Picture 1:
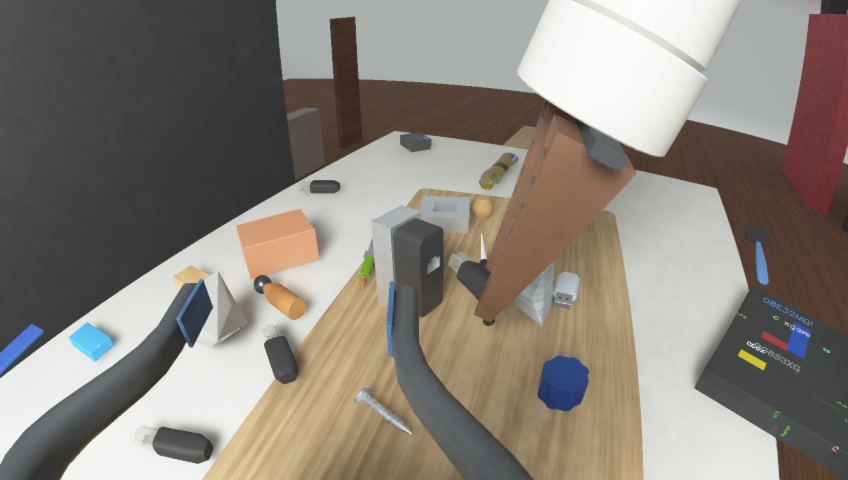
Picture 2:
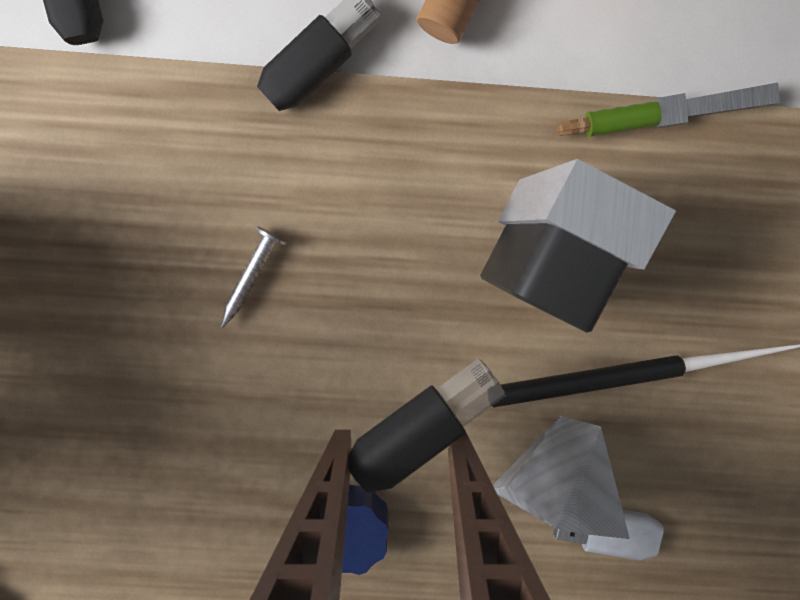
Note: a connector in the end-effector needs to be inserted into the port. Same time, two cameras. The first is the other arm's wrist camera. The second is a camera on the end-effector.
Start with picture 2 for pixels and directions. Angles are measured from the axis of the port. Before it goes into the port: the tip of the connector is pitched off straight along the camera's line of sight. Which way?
Away from the lens

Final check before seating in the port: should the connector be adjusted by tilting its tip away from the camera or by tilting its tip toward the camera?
It should be adjusted by tilting its tip 15° toward the camera.

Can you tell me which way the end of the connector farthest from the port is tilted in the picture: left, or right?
Left

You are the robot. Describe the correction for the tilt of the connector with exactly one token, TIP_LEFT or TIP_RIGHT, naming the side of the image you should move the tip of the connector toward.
TIP_LEFT

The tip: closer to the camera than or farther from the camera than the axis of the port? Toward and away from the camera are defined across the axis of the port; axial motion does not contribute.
Closer

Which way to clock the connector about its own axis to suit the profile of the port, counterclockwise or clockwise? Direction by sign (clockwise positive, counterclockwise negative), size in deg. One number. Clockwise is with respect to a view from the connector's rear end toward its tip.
-28

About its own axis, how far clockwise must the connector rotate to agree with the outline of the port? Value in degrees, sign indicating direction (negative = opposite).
-28
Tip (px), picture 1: (457, 260)
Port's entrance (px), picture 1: (433, 265)
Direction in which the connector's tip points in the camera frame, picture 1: [-0.37, -0.37, 0.85]
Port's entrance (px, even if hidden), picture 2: (535, 306)
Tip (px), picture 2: (492, 376)
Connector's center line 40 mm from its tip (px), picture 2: (377, 461)
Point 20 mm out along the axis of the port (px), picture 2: (505, 364)
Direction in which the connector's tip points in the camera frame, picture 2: [0.81, -0.58, 0.05]
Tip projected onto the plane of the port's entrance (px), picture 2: (530, 304)
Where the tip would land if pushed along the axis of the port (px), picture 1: (427, 248)

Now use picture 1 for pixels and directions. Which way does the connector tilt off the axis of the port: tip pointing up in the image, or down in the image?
Up

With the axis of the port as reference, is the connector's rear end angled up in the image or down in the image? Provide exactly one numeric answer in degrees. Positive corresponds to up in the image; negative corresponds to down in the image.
-13

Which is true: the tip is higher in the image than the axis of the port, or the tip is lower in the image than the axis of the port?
Higher

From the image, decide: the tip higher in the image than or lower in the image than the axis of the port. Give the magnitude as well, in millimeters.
Higher, 8.3 mm
